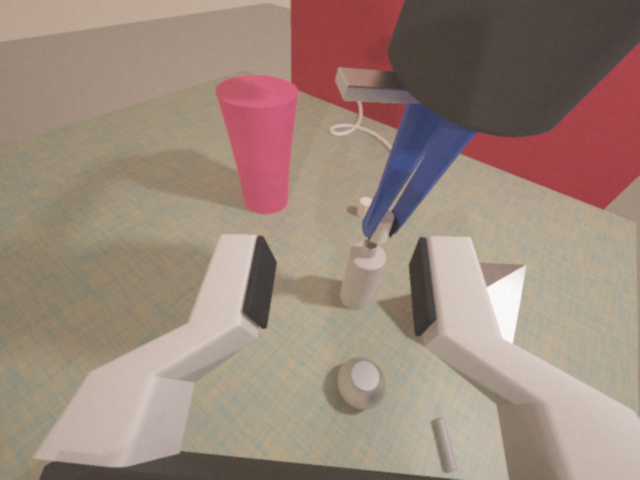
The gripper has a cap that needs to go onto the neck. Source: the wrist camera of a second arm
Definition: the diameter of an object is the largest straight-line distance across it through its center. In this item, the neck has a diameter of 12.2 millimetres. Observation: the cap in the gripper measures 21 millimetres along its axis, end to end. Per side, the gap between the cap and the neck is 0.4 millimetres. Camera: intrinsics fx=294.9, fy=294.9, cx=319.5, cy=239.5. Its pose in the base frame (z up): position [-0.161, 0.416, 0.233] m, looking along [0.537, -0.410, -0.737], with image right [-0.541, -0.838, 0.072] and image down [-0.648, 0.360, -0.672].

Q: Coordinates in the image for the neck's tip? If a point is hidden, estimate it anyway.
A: [371, 244]
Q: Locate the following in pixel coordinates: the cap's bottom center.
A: [376, 235]
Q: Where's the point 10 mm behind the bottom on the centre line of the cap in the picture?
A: [379, 226]
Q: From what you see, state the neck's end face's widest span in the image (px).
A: 16 px
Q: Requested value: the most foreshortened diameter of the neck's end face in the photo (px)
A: 11 px
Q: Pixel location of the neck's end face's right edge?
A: [378, 246]
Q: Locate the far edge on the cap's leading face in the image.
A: [378, 228]
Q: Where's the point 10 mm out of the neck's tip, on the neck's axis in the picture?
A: [373, 235]
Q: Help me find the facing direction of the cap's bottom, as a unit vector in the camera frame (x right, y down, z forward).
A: [-0.07, 0.67, 0.74]
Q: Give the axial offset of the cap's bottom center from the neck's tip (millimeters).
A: 11 mm
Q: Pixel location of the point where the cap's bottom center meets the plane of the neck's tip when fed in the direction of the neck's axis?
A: [373, 245]
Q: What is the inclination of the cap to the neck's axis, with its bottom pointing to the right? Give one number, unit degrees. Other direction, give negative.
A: 0
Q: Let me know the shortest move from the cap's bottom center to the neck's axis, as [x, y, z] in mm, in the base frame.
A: [2.2, 0.3, 0.0]
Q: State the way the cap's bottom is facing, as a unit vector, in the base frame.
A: [0.00, 0.00, -1.00]
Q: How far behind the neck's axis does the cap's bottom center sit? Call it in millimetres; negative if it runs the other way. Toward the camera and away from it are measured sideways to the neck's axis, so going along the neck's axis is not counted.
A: -1
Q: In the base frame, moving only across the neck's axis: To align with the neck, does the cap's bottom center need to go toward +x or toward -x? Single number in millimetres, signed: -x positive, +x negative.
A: -2
